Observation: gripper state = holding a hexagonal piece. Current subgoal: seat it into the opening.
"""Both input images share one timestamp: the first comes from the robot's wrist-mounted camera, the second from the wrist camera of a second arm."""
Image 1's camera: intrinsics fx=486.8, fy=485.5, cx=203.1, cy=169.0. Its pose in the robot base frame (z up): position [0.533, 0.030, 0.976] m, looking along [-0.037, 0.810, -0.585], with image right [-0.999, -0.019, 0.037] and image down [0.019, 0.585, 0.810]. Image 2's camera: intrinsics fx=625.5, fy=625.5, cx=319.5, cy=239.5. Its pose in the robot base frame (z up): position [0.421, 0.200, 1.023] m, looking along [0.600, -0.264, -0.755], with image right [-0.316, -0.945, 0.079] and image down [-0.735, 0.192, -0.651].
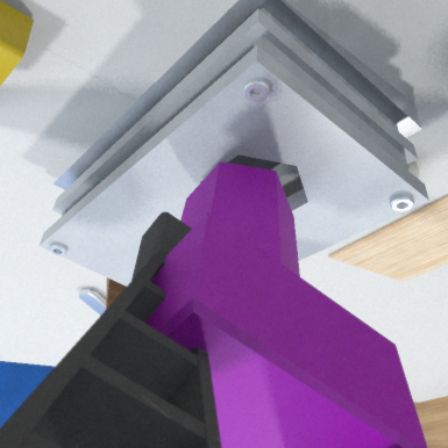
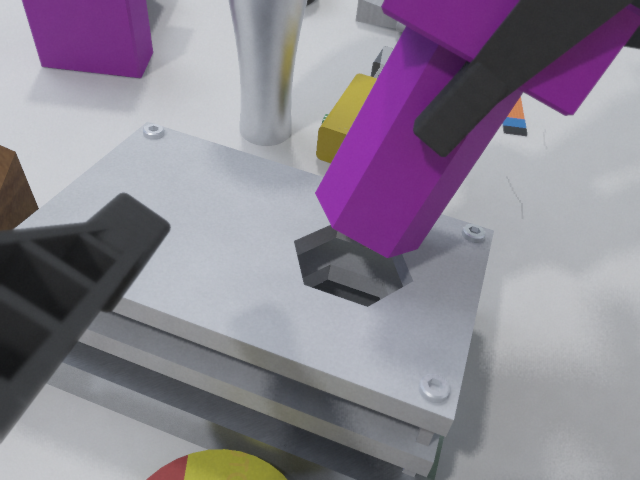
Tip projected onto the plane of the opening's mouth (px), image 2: [360, 248]
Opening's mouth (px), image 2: [352, 260]
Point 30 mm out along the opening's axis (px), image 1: [251, 282]
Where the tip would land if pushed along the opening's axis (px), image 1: [241, 182]
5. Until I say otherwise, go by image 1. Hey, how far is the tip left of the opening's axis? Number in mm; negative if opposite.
4
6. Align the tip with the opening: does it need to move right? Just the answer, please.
Yes
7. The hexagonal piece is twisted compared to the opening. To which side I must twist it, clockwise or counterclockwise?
Clockwise
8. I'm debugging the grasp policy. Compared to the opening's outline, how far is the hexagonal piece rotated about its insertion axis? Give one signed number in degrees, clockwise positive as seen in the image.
-4.9°
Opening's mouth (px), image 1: [254, 192]
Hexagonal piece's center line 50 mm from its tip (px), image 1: [228, 347]
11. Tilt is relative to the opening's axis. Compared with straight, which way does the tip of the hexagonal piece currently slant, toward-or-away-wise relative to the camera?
Away from the camera
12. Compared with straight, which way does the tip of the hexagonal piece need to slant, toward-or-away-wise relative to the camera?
Toward the camera
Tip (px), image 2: [366, 221]
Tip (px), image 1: [239, 207]
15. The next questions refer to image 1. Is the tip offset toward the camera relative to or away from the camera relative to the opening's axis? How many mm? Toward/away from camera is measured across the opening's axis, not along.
Toward, 4 mm
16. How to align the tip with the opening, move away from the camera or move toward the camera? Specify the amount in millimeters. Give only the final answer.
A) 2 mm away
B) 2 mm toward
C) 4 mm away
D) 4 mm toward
C
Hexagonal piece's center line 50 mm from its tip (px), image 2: [474, 43]
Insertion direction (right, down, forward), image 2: [-0.14, 0.76, 0.64]
